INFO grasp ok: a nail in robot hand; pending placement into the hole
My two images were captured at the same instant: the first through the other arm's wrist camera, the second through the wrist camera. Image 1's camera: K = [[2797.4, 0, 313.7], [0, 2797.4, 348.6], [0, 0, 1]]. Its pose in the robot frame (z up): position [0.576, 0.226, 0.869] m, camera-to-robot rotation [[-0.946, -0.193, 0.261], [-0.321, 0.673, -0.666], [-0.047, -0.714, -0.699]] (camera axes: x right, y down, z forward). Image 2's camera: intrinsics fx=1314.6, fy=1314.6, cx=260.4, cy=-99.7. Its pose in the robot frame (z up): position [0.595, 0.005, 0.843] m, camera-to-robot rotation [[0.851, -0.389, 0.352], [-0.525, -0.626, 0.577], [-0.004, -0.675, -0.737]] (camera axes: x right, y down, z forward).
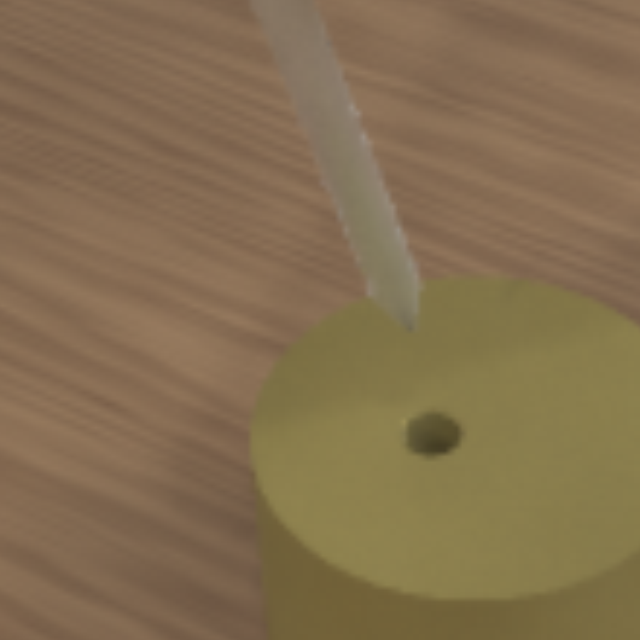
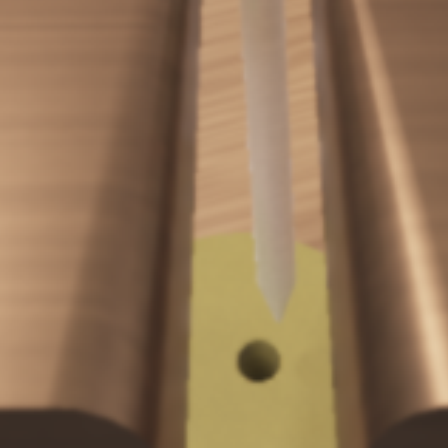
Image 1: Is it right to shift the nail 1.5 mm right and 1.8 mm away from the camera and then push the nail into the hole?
Not yet. That move goes the wrong way. Swing the nail's rear end 11 degrees right and 12 degrees away from the camera, pivoting on its leading end. Move the nail 1.5 mm right and 1.8 mm toward the camera. Then guide it straight in.
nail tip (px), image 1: [411, 329]
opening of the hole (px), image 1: [431, 432]
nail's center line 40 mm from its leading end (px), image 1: [299, 43]
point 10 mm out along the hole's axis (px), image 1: [429, 351]
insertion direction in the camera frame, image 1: [0.05, 0.71, 0.70]
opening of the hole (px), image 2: [259, 360]
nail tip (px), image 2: [278, 320]
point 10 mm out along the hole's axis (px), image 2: [258, 323]
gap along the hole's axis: 11.0 mm
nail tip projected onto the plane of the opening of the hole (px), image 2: [278, 360]
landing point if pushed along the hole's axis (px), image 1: [414, 418]

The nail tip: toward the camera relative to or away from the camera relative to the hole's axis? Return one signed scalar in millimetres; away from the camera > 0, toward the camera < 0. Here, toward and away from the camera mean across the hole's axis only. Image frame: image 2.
0.0
